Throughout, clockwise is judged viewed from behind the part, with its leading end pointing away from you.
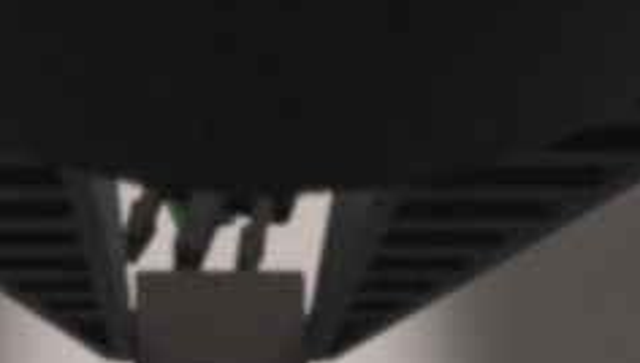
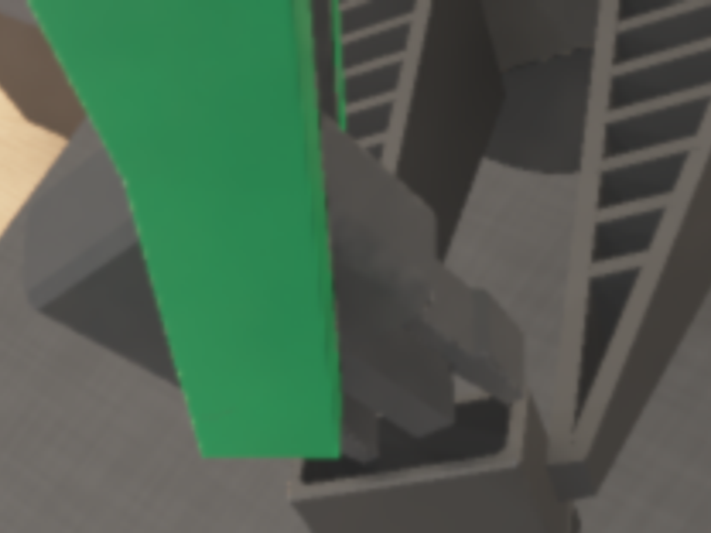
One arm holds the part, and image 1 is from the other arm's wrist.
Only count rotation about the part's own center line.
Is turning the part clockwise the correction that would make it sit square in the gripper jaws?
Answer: No
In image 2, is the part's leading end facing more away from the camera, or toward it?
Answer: Away
